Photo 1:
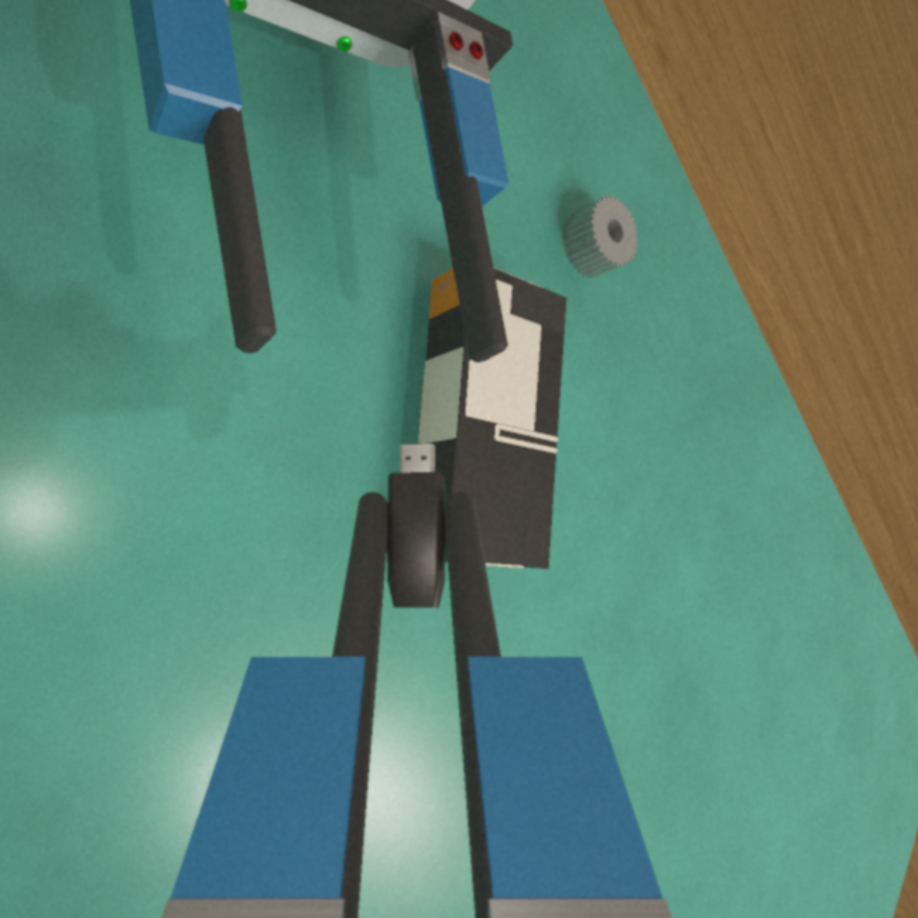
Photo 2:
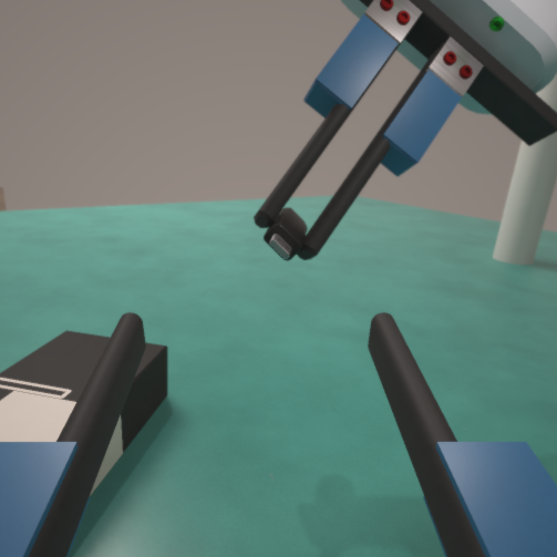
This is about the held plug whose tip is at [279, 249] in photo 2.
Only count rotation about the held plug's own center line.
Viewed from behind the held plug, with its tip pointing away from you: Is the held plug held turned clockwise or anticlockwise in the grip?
Anticlockwise
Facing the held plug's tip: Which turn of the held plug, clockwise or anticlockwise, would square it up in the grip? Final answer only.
Anticlockwise
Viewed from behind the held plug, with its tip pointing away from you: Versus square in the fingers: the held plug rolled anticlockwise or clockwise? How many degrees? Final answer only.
8° anticlockwise
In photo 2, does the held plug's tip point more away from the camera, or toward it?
Toward
